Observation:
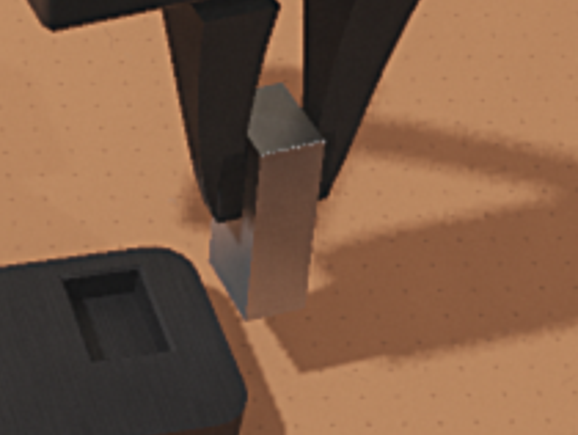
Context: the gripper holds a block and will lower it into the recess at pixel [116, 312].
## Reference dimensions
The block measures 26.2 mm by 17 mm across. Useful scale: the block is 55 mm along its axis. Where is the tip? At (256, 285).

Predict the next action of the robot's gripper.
Tilt the block's tail end 5.9 deg right and 4.4 deg towards the camera, pivoting on its tip. Roll it 3.9 deg clockwise, as seen from its tail end. Shift the block 35.0 mm left and 13.5 mm towards the camera. Then guide it straight in.
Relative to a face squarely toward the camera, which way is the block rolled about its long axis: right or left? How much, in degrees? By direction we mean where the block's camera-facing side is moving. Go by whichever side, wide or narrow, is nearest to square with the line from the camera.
right, 26.2 deg
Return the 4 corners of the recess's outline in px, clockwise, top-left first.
(63, 277), (139, 266), (171, 348), (94, 359)
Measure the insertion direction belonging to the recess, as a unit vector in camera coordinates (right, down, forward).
[-0.03, 0.60, 0.80]
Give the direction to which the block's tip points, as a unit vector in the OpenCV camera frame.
[0.05, 0.67, 0.74]
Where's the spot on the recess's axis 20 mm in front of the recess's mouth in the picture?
(125, 259)
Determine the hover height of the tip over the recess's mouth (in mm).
6.0 mm
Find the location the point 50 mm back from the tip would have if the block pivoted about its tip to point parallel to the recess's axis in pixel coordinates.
(289, 145)
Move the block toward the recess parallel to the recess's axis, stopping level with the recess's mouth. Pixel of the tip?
(252, 300)
